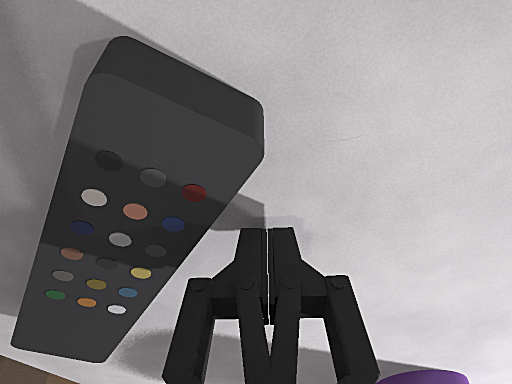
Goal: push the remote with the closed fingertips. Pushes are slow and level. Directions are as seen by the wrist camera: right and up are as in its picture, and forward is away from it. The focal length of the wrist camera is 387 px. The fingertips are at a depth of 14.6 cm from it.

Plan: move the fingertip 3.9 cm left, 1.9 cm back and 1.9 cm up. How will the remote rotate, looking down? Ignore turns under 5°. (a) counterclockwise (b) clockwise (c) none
a
